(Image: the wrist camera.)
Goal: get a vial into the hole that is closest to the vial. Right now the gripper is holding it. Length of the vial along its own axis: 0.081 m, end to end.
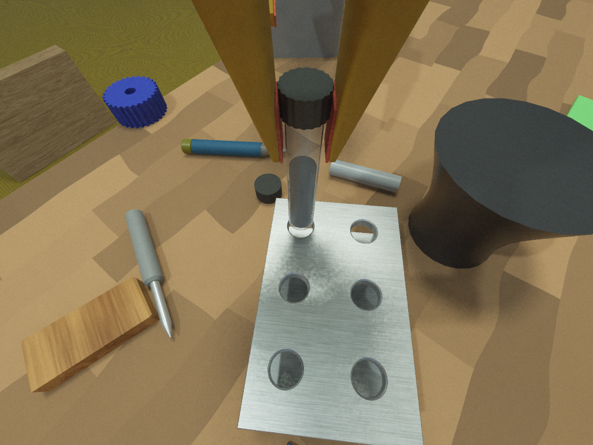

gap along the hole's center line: 7.0 mm
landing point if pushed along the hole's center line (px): (300, 226)
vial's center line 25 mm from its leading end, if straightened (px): (301, 194)

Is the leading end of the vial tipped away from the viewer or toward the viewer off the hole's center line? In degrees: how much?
0 degrees
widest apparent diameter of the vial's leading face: 22 px
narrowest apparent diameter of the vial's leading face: 19 px
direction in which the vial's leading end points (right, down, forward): [-0.01, 0.50, 0.86]
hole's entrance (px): (300, 225)
